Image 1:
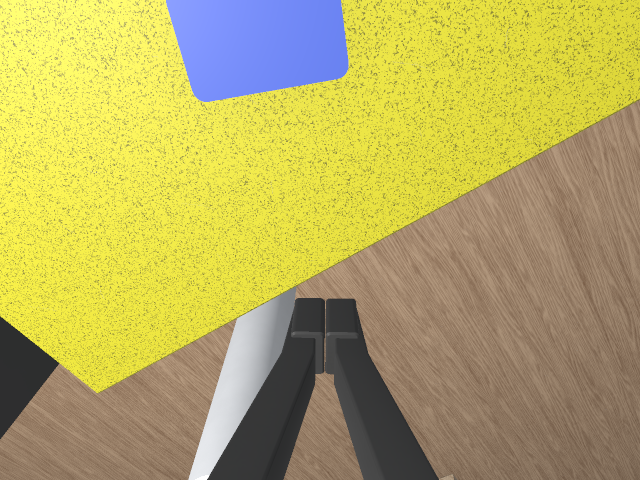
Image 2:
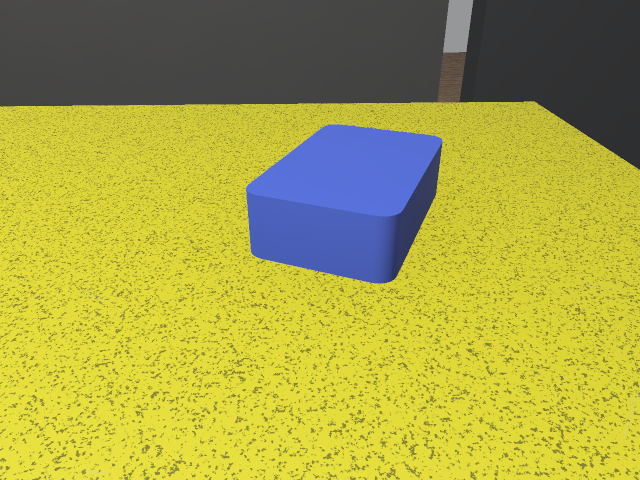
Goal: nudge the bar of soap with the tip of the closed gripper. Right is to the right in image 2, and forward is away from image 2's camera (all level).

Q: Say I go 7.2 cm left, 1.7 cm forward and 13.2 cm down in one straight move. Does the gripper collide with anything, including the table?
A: No
